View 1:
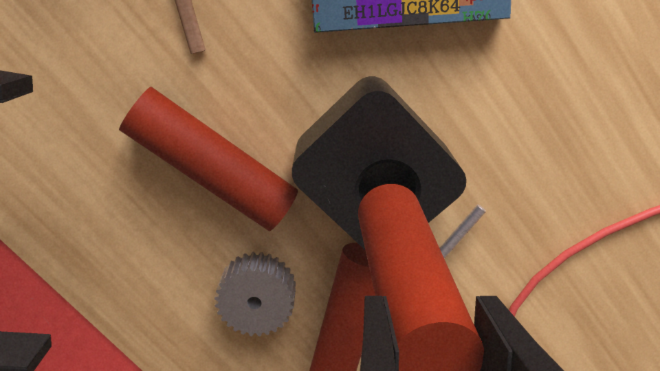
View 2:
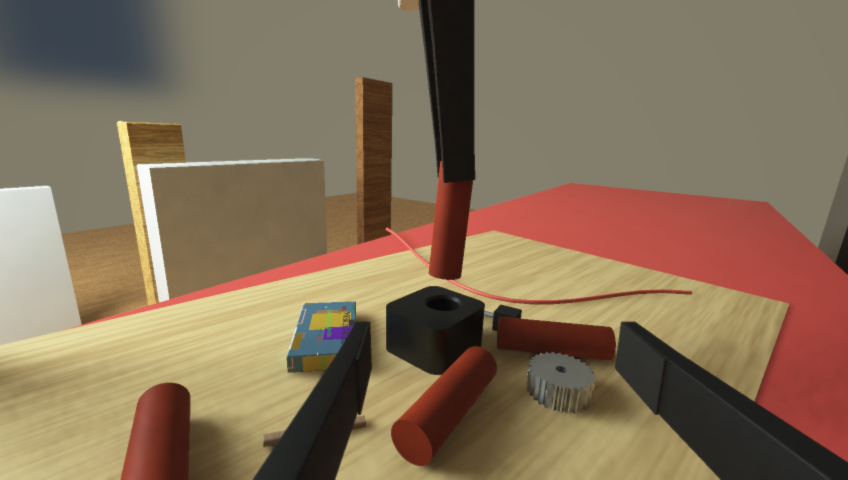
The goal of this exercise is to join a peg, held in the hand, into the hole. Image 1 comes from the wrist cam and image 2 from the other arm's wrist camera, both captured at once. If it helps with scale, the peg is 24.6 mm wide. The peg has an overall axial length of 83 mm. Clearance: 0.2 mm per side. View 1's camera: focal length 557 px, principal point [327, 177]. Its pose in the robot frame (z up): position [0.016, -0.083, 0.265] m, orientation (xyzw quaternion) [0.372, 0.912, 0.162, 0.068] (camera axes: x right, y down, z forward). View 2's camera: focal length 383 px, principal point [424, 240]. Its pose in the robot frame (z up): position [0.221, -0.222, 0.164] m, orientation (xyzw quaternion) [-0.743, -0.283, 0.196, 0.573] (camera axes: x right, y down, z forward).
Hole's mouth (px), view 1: [387, 191]
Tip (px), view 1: [388, 212]
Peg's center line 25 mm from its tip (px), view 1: [399, 244]
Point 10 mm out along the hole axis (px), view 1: [390, 199]
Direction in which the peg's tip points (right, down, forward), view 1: [-0.05, -0.41, 0.91]
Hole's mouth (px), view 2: [443, 302]
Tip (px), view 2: [444, 274]
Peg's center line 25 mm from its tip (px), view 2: [448, 242]
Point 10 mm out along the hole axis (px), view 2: [444, 290]
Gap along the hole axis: 23.7 mm
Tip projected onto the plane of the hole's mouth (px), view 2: [443, 303]
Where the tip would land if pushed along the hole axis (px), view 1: [383, 190]

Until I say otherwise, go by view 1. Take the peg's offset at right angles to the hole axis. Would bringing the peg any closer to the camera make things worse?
Yes

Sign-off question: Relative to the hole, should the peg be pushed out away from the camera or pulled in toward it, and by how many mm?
Out away from the camera, 0.9 mm

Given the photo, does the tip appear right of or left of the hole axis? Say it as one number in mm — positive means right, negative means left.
-1.7

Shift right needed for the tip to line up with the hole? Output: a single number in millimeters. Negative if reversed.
1.7

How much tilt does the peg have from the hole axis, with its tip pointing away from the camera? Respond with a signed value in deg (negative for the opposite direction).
-5

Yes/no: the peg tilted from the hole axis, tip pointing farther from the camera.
No
